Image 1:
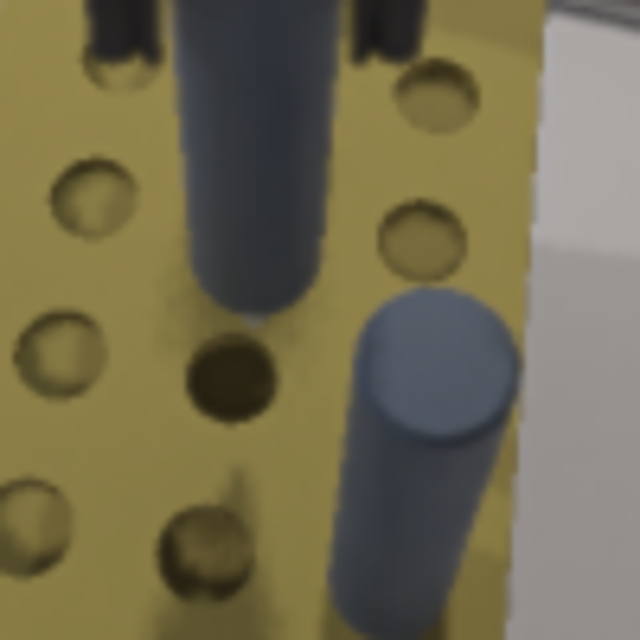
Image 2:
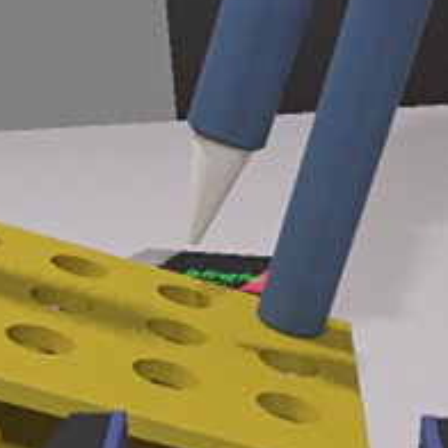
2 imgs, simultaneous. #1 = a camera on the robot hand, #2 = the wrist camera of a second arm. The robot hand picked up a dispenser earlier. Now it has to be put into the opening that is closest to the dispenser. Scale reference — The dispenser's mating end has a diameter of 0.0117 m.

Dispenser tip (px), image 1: [256, 319]
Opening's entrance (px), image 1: [232, 377]
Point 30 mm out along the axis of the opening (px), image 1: [229, 287]
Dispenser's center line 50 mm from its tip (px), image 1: [256, 146]
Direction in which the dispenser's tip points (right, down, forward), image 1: [0.00, 0.52, 0.85]
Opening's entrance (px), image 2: [176, 331]
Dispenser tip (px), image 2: [192, 243]
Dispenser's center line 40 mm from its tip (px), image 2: [257, 36]
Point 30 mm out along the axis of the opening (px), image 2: [217, 184]
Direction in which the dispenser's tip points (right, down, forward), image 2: [-0.32, 0.86, 0.39]
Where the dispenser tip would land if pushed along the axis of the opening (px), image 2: [169, 324]
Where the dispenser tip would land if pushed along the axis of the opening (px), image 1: [256, 368]
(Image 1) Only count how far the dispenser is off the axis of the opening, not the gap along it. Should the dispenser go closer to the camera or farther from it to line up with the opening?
Closer
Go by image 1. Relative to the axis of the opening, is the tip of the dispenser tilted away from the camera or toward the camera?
Away
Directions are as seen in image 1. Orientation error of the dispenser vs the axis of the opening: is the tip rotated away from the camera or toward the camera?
Away
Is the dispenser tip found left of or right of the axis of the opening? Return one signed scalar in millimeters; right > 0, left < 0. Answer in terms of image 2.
-2
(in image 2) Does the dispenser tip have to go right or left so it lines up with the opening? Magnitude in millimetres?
Right, 2 mm
